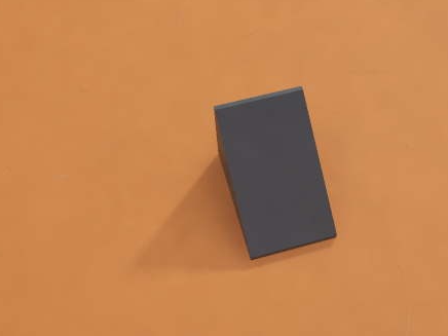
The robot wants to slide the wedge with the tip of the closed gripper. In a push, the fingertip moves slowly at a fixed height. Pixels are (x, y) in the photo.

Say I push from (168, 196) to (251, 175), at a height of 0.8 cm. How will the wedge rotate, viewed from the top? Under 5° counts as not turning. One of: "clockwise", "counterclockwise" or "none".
none
